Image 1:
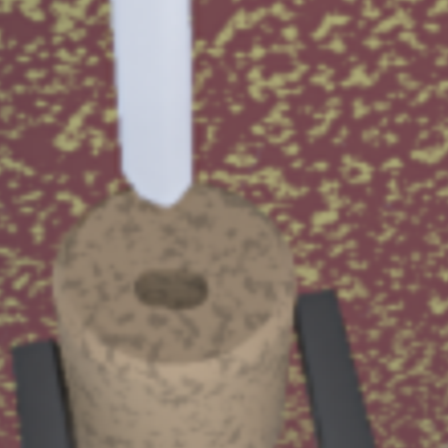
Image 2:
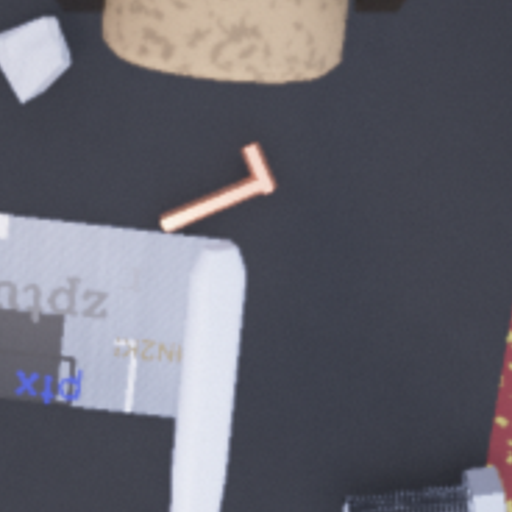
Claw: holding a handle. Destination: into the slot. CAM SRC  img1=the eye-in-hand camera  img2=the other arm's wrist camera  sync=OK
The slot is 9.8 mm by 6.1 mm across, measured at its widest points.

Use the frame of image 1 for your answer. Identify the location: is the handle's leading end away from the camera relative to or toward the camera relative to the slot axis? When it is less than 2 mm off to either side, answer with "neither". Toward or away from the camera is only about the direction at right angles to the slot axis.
Toward

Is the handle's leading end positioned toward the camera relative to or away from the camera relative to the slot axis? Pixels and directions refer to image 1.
Toward

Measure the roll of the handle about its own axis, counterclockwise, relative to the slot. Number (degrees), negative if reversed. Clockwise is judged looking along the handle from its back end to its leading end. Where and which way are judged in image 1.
-22

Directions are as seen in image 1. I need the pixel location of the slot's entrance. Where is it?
(171, 288)

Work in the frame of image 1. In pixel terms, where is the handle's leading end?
(158, 192)

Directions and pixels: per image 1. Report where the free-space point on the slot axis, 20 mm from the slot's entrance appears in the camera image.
(169, 197)

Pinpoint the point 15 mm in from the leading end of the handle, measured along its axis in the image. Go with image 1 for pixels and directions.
(154, 109)

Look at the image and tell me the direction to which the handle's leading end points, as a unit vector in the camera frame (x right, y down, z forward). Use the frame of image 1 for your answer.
[0.04, 0.61, 0.79]

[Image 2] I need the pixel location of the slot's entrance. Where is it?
(226, 63)

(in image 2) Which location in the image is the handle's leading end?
(220, 247)

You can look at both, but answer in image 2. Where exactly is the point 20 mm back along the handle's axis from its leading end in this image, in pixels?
(207, 378)

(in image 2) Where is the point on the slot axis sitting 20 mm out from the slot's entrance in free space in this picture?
(211, 207)

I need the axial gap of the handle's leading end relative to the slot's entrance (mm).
25

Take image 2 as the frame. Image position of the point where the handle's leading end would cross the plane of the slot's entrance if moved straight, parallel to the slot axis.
(238, 68)

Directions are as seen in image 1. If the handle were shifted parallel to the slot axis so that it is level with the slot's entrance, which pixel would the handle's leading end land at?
(161, 306)

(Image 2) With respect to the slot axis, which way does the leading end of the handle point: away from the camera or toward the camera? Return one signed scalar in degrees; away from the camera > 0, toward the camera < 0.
-1
